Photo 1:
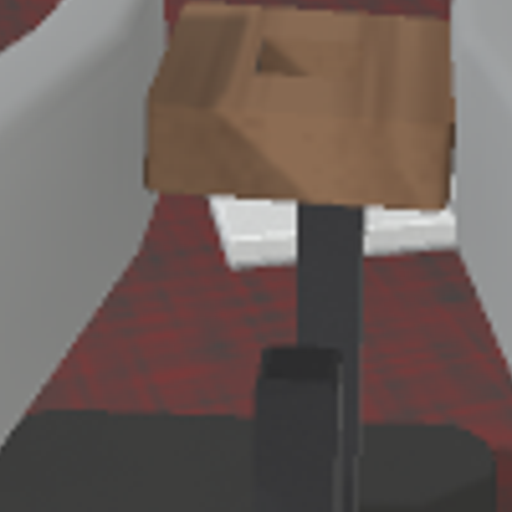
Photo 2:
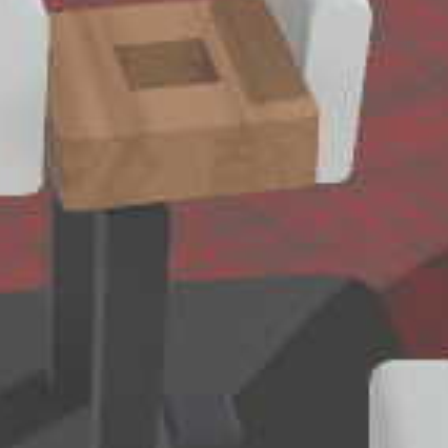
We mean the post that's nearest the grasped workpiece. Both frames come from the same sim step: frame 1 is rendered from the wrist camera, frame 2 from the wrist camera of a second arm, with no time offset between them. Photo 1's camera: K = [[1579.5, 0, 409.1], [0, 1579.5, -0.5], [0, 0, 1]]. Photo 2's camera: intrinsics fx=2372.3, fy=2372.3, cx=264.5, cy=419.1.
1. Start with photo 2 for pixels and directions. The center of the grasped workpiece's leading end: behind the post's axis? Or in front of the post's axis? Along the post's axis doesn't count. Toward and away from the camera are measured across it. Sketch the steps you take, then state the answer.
Photo 2: lower end at (167, 134), post at (134, 193)
Photo 1: lower end at (305, 141), post at (299, 363)
Let g be the gap along the axis, d the offset away from photo 2's camera, and s the offset to the right in photo 2
s ≈ 3.2 mm
In photo 2 it looks 6.1 mm out along the axis: 0.85 g + 0.53 d = 6.1
In photo 1 it looks 19.6 mm out along the axis: 0.85 g - 0.51 d + 0.14 s = 19.6
Solving: g = 15.0 mm, d = -12.6 mm
So: in front
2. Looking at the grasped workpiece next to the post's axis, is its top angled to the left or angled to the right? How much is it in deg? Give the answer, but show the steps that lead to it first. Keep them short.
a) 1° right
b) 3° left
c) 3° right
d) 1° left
Lower end at (167, 134)
10 mm back along its center line: (166, 47)
If it were straight, that would be at (171, 47)
The difference has a component of 4.6 px to the left
At about 10.08 px/mm, that's 4.6 / 10.08 = 0.5 mm
Its top leans asin(0.5 / 10) = 3° that way, so its lower end points to the right
So: b
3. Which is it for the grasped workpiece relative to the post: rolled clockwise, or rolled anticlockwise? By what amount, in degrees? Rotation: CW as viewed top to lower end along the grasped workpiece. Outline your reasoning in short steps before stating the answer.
Across its lower end, its midline runs from (42, 147) to (289, 122)
Matched to the post, that would run from (42, 145) to (290, 123)
So it's rolled about 1° anticlockwise
So: anticlockwise, 1°
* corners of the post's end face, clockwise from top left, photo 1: (271, 345), (333, 347), (328, 381), (264, 379)
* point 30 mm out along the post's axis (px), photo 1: (302, 35)
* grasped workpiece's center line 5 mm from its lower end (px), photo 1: (308, 90)
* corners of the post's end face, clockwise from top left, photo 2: (105, 181), (154, 179), (163, 205), (113, 208)
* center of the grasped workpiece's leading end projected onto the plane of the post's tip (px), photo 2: (161, 257)
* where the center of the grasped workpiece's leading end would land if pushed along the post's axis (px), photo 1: (303, 288)
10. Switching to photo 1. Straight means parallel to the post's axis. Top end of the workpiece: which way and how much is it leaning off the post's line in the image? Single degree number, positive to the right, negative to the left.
3°
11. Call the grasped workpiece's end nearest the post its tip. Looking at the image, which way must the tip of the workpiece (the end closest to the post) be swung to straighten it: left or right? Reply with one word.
right
